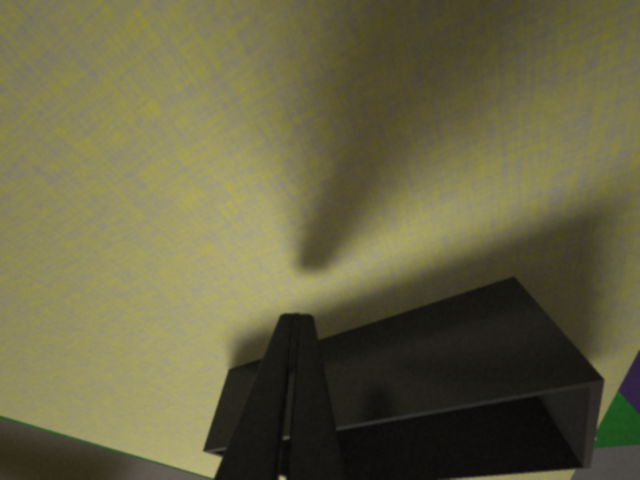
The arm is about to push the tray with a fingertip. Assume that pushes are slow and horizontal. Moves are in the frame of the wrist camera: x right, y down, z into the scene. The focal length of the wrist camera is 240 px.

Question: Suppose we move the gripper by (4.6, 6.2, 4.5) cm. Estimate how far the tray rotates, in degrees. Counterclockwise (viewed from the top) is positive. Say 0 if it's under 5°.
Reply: 0

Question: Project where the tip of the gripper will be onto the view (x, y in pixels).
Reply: (370, 385)
